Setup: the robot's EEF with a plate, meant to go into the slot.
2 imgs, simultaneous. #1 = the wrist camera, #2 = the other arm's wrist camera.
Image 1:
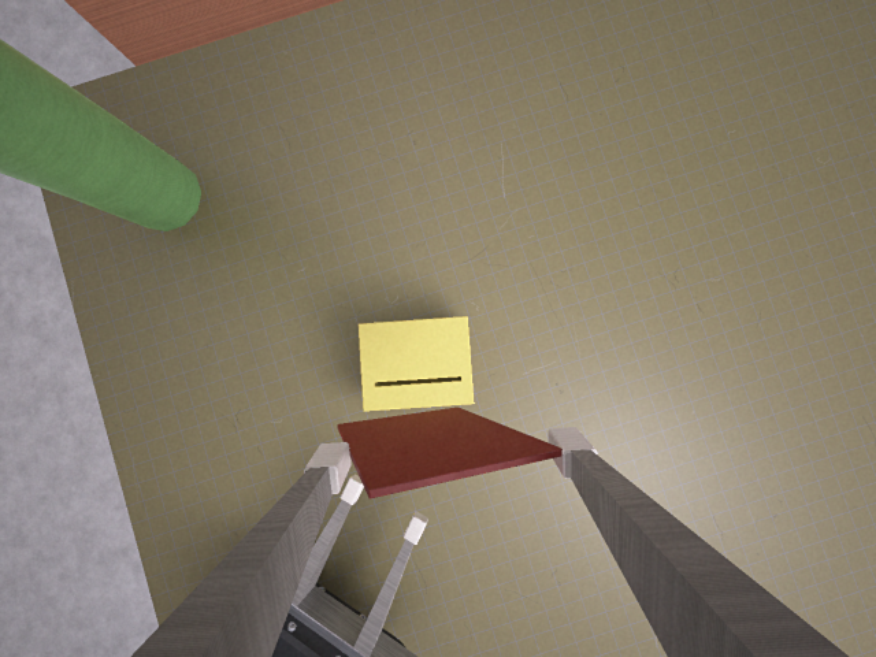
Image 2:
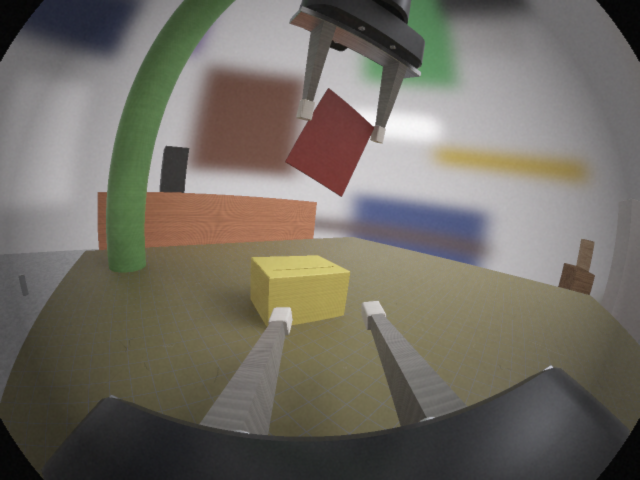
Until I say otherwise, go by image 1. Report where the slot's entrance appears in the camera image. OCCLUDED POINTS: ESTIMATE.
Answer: [417, 381]

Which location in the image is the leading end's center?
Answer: [401, 417]

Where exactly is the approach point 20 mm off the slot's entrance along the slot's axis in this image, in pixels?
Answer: [415, 384]

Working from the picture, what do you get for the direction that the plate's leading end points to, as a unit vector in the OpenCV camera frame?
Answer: [-0.36, 0.04, 0.93]

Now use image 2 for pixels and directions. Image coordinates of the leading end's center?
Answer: [315, 180]

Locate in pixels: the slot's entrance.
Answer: [304, 268]

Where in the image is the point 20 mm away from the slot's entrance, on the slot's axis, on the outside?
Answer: [306, 245]

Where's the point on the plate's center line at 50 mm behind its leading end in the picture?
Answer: [341, 129]

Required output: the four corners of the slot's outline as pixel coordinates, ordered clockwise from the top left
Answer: [272, 269], [331, 266], [333, 266], [273, 270]

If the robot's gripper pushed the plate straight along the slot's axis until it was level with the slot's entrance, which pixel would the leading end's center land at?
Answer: [306, 271]

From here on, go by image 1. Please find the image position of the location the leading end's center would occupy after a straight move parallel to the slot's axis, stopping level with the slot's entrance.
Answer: [413, 395]

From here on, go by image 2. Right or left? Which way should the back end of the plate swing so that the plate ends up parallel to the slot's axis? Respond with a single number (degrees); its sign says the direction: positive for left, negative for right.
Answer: +20

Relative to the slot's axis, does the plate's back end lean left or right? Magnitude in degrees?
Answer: right, 20 degrees

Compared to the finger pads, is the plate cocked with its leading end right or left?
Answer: left

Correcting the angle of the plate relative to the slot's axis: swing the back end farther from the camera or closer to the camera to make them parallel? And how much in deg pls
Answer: closer, 9 degrees

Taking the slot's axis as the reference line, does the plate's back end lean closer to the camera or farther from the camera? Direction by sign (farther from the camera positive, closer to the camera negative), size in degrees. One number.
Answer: +9

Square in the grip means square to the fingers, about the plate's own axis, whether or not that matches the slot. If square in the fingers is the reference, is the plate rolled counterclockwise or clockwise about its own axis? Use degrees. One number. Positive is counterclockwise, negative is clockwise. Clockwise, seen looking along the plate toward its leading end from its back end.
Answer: 0

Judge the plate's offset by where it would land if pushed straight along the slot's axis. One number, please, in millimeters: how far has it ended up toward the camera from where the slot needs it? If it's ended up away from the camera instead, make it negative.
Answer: +9 mm

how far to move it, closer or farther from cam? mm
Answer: farther, 9 mm

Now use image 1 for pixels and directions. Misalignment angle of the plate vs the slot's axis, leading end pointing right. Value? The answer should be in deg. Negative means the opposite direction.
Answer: -22

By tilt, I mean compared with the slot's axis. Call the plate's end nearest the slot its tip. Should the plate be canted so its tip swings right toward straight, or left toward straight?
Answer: Right

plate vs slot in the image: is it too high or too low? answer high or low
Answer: low
